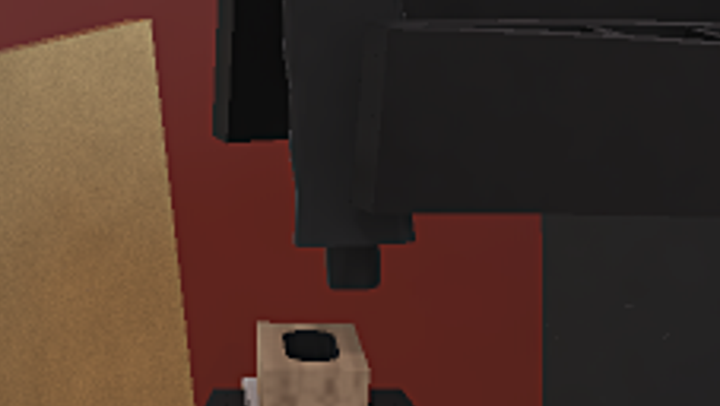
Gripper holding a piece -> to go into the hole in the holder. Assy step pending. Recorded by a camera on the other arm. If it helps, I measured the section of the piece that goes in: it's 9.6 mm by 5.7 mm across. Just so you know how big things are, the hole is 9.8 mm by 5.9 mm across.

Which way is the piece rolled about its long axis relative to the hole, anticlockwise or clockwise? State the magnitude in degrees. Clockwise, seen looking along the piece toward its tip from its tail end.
4° clockwise

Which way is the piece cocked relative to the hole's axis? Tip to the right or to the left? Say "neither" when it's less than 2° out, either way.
right

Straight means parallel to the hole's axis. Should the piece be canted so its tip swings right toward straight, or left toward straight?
Left

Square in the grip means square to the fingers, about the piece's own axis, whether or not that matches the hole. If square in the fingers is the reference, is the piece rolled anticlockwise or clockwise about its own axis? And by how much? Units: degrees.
31° clockwise

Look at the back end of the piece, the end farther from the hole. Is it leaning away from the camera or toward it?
Away

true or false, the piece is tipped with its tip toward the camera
true
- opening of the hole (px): (310, 345)
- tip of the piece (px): (353, 280)
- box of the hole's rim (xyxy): [282, 330, 339, 361]
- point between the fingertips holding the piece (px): (289, 87)
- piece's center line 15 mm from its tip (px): (347, 142)
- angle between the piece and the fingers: 92°
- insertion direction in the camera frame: [0.00, 0.91, 0.41]
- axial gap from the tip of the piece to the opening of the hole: 8 mm
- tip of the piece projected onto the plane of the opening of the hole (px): (350, 346)
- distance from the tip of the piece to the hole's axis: 4 mm
